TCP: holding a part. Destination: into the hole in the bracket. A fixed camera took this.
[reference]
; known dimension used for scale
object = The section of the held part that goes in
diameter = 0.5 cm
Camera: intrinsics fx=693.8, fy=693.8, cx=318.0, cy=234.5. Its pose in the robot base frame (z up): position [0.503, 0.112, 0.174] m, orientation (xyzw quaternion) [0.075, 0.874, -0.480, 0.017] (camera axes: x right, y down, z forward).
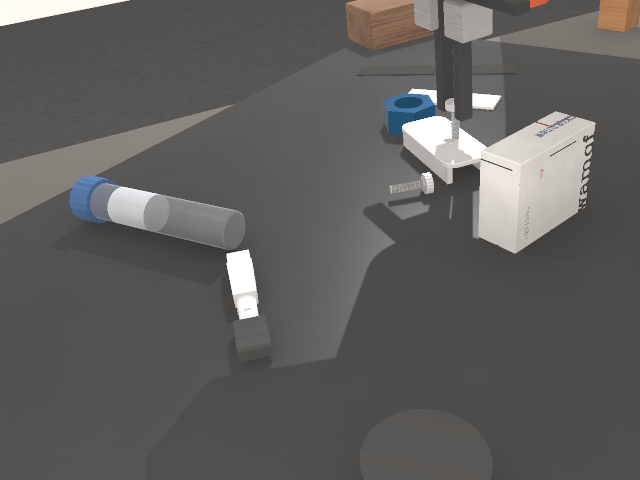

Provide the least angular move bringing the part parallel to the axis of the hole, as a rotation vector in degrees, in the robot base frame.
[1, -1, 0]
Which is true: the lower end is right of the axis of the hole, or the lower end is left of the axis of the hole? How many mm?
right, 3.7 mm
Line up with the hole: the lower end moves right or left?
left
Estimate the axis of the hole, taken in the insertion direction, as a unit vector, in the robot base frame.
[0.00, 0.00, -1.00]
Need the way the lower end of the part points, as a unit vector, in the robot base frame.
[-0.01, -0.02, -1.00]
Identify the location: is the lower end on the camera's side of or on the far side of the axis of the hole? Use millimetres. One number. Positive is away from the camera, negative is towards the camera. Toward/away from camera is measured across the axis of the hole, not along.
2.8
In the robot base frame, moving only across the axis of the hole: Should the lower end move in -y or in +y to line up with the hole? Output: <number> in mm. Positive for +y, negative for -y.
1.6
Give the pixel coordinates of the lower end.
(455, 137)
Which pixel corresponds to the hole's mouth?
(449, 140)
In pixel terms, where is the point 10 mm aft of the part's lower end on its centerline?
(455, 123)
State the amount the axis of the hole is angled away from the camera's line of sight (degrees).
64 deg
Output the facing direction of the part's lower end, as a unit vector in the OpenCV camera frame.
[0.11, 0.82, 0.56]
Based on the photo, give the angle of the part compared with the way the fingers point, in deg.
1 deg
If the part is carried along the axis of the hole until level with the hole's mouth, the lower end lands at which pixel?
(455, 138)
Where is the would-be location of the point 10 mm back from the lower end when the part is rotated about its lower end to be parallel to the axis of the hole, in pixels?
(455, 123)
